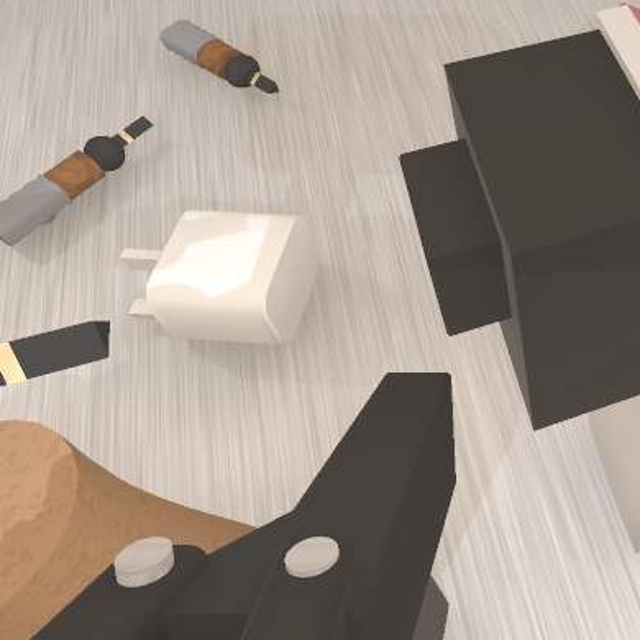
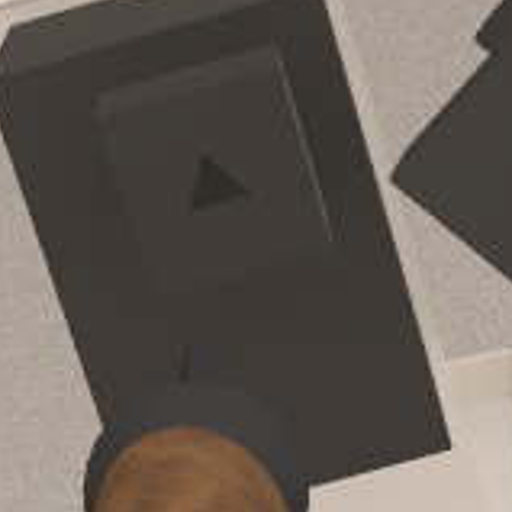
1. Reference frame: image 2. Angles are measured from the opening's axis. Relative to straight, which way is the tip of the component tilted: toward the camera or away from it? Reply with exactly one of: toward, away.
away
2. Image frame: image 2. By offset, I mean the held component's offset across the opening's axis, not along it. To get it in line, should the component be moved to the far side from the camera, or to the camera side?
To the camera side, 0.9 mm.
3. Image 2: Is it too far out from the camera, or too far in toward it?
Too far out from the camera, 0.9 mm.
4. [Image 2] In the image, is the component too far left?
Yes
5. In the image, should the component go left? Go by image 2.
No
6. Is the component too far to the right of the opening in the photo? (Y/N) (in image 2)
N
